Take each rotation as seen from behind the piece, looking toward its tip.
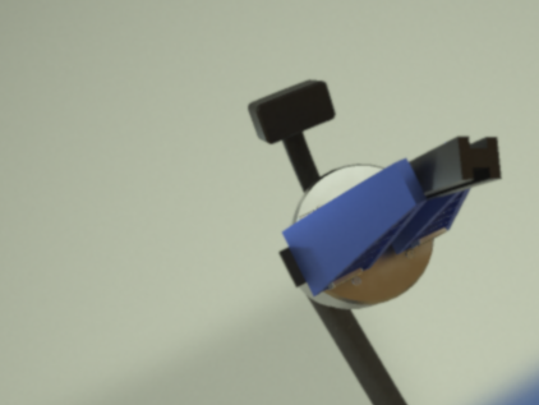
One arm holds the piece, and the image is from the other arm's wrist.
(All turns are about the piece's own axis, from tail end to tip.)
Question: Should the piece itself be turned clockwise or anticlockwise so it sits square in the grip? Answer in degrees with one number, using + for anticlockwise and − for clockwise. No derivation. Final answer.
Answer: -19

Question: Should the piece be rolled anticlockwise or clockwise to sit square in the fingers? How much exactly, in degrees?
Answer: clockwise, 19 degrees
